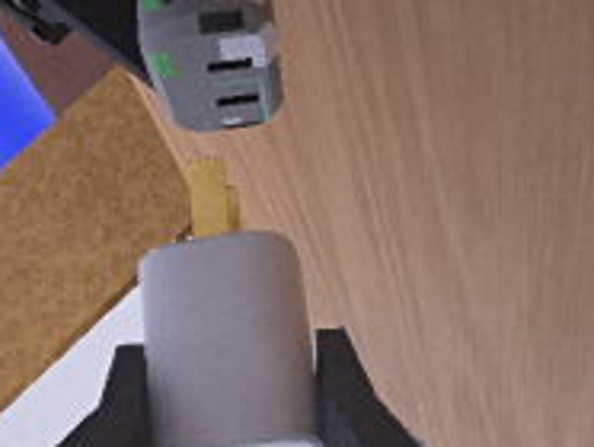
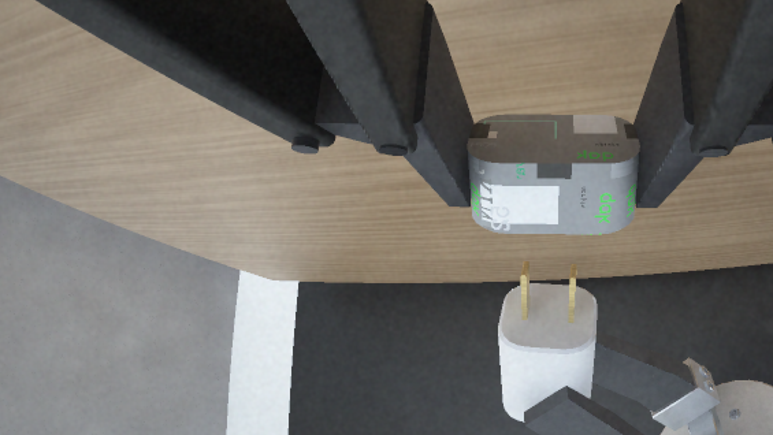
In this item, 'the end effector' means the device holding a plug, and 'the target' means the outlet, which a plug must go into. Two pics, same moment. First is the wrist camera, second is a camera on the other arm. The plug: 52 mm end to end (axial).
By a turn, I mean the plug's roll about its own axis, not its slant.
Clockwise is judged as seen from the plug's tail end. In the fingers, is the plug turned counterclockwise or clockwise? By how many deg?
counterclockwise, 9.8°

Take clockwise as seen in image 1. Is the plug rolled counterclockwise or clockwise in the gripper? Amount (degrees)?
counterclockwise, 9.8°

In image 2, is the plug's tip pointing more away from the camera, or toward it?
toward

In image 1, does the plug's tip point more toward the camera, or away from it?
away
